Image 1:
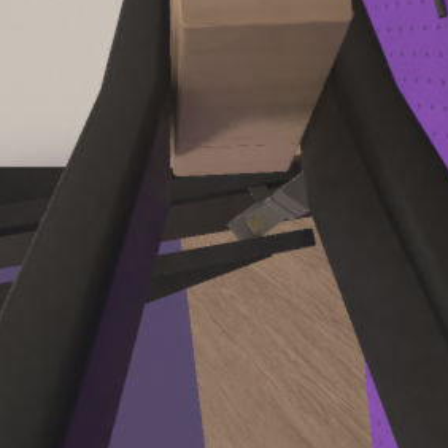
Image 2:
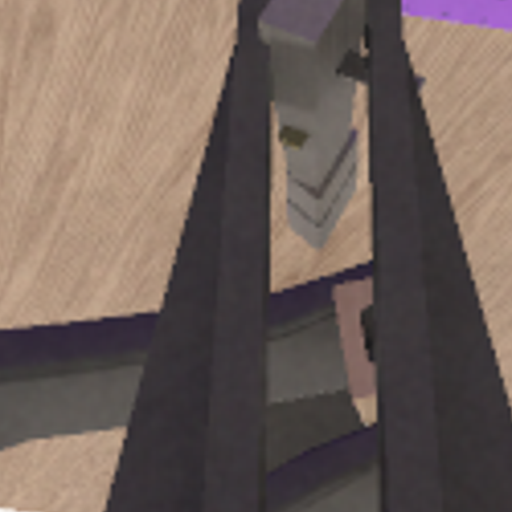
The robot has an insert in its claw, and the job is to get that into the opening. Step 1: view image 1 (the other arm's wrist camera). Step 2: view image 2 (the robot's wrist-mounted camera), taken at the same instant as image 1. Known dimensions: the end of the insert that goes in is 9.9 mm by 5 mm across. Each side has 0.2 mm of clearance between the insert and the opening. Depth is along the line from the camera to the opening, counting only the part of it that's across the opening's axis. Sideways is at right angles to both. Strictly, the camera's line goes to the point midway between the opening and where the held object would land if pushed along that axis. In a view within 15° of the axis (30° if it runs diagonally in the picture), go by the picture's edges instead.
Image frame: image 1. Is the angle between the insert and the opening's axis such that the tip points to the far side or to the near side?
Near side
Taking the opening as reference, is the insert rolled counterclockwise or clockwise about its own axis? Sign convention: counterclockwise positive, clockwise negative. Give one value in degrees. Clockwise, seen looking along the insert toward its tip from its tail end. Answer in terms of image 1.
-33.8
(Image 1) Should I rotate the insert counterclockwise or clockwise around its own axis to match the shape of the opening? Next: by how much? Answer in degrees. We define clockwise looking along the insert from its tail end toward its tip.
33.8° counterclockwise
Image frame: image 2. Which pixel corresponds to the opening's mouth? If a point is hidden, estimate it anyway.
(387, 332)
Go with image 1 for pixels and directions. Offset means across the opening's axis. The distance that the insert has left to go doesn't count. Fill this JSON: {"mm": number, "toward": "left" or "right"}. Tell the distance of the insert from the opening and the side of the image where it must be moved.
{"mm": 13.4, "toward": "left"}
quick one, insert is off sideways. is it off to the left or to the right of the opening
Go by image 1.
to the right
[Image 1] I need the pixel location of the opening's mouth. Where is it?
(228, 137)
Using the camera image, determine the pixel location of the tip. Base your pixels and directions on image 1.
(317, 183)
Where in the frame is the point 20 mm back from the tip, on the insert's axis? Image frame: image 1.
(287, 201)
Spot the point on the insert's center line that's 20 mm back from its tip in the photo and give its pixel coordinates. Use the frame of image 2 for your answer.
(319, 116)
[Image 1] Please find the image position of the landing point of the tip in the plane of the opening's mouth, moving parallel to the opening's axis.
(328, 162)
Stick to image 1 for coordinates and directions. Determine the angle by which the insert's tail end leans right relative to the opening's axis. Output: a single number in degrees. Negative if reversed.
-7.2
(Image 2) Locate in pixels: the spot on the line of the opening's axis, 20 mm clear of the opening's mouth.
(358, 249)
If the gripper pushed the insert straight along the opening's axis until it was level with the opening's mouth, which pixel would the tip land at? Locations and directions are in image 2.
(333, 248)
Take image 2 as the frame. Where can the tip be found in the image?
(319, 211)
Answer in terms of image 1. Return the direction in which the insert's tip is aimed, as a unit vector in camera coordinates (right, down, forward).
[0.09, -0.23, -0.97]
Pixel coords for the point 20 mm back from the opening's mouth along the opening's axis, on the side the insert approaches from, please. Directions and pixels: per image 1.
(218, 184)
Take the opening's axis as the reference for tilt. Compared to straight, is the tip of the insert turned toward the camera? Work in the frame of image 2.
No
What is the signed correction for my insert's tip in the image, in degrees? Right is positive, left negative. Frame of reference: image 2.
9.4°
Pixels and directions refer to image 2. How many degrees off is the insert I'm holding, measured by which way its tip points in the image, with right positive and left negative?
-9.4°
